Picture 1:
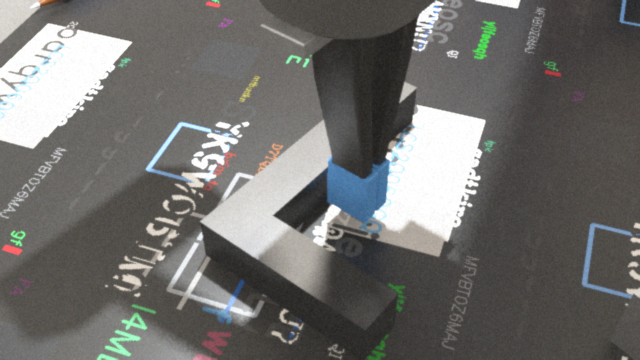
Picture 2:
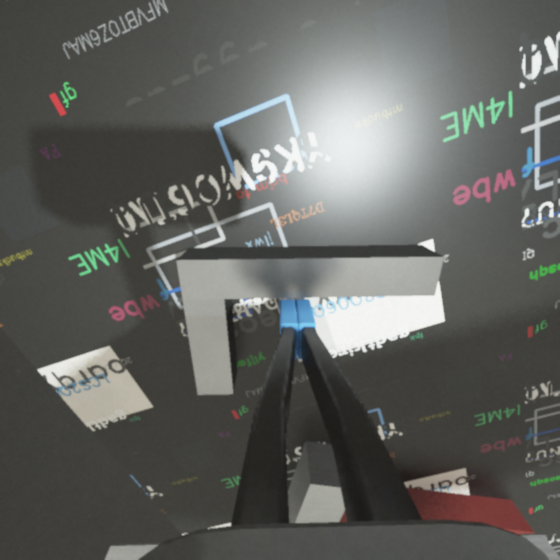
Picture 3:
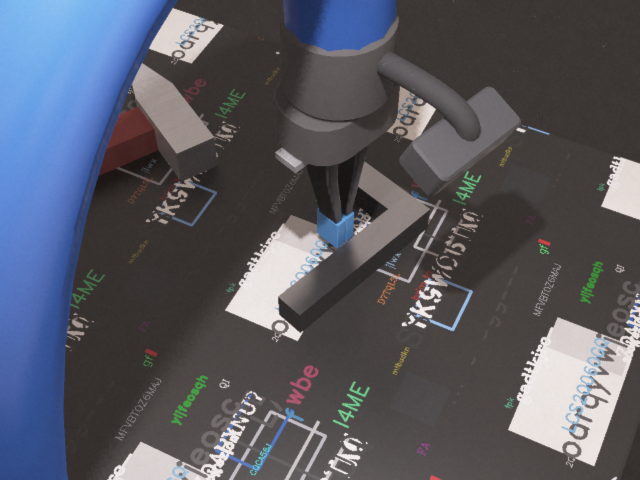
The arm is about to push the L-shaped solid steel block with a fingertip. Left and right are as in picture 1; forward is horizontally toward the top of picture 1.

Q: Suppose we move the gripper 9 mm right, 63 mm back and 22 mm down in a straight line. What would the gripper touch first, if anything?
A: The table
